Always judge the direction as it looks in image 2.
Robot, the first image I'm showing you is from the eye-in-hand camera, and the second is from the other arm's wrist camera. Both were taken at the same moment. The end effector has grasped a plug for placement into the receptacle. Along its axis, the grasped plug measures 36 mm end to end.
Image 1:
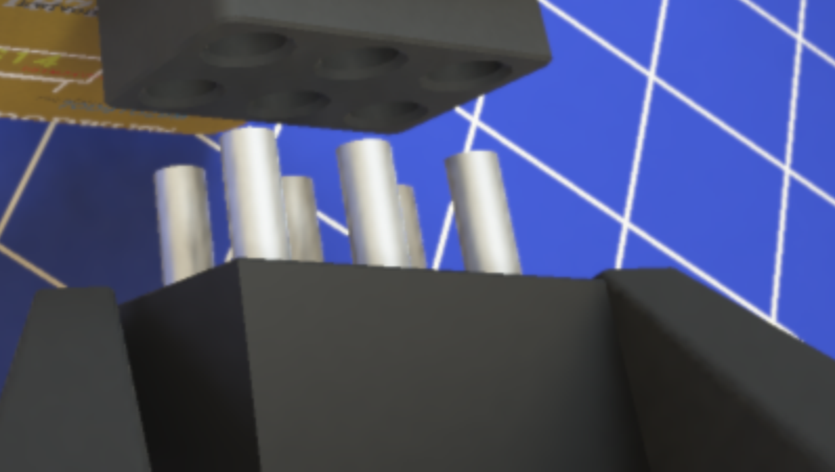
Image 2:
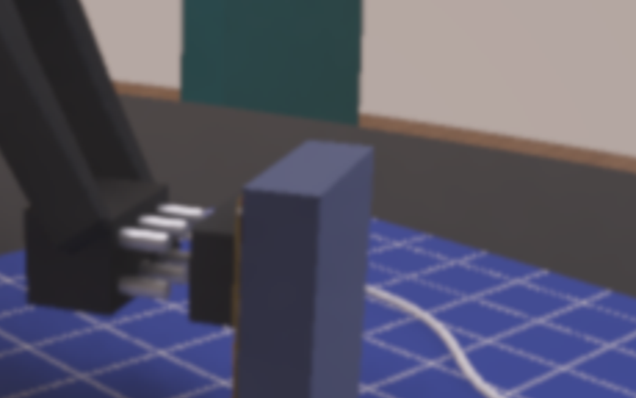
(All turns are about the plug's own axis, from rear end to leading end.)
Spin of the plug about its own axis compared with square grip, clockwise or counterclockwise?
Counterclockwise

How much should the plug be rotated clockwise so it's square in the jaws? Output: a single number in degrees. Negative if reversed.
22.7
